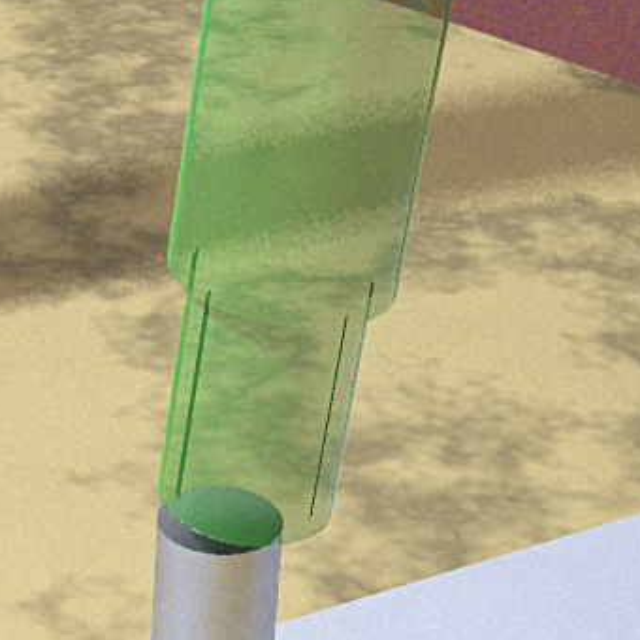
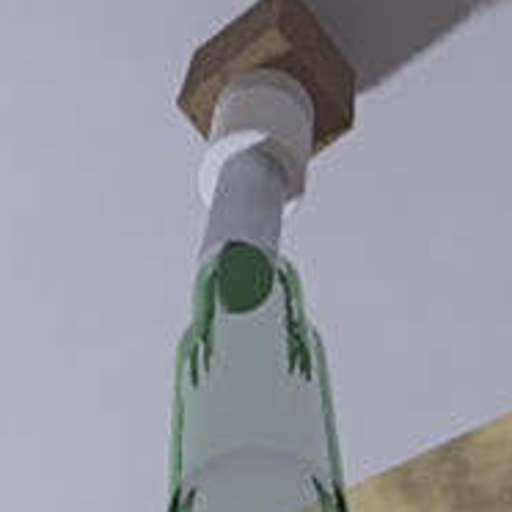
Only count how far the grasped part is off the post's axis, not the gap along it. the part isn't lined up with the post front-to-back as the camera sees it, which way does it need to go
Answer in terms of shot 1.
back, away from the camera
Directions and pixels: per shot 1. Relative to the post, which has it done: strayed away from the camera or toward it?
toward
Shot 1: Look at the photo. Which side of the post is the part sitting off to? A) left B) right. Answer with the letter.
B
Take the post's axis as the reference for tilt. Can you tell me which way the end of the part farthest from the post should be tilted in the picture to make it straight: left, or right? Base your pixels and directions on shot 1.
Left
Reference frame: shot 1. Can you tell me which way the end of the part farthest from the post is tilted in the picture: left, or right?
Right
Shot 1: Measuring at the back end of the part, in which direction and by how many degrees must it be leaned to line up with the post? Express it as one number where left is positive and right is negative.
+5°
